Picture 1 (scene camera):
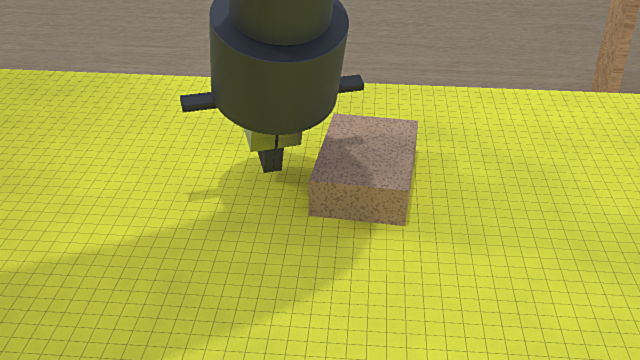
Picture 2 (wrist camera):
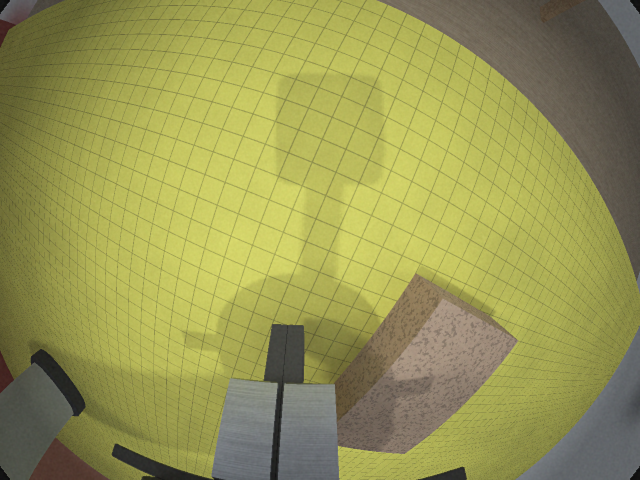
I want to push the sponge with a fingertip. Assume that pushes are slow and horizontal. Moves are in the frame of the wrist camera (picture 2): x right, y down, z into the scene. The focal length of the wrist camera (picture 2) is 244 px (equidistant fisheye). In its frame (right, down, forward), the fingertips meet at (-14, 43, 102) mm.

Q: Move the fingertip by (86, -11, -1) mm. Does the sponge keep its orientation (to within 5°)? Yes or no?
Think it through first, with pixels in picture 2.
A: The push goes from (289, 337) to (468, 305).
In picture 2, it goes mostly right.
The center of mass is at (413, 383). Projected to the push's height, it's at (410, 378).
The push's line passes above the center of mass.
Pushing right, above the center of mass, turns it clockwise.
Answer: No

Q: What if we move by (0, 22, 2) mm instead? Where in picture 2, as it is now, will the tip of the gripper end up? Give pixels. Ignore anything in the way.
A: (291, 376)

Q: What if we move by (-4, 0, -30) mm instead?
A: (266, 369)

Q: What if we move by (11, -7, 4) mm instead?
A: (315, 320)

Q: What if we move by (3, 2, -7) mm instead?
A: (294, 347)

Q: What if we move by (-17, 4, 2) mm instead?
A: (254, 342)
